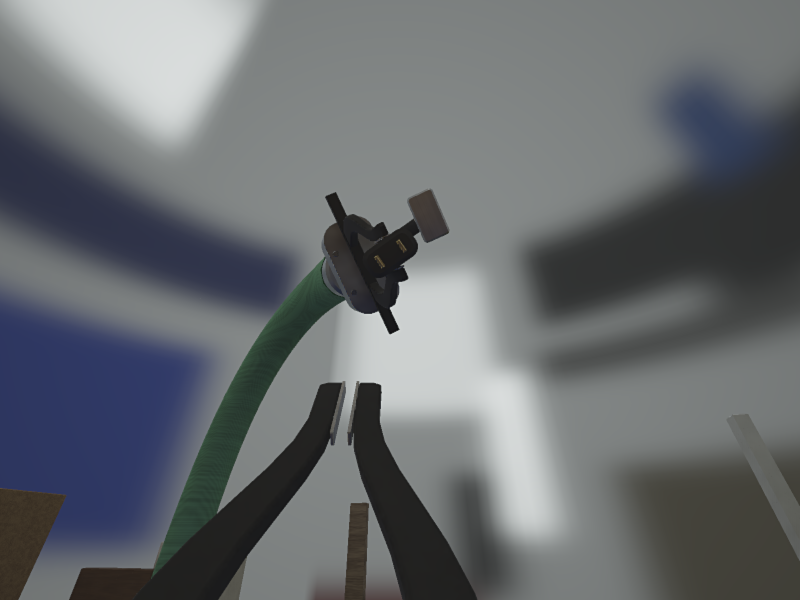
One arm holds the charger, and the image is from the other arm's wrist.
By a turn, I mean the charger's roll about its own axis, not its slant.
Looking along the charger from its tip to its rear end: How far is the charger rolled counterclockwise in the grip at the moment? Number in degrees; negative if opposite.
11
